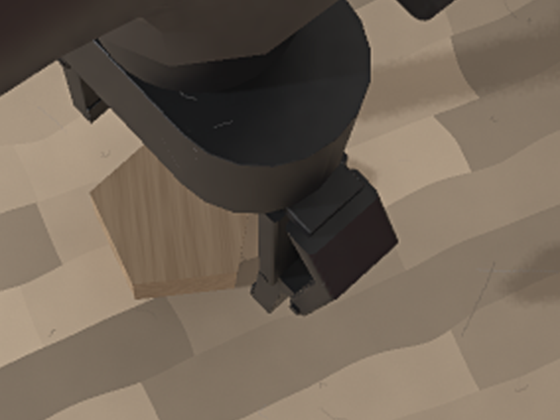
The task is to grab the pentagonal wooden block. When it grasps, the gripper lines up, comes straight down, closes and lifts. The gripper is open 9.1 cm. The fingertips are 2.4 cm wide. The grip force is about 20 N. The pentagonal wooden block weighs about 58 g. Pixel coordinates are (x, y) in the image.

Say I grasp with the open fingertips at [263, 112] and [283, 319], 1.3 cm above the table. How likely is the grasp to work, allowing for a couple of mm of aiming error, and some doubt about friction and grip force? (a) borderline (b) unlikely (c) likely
b
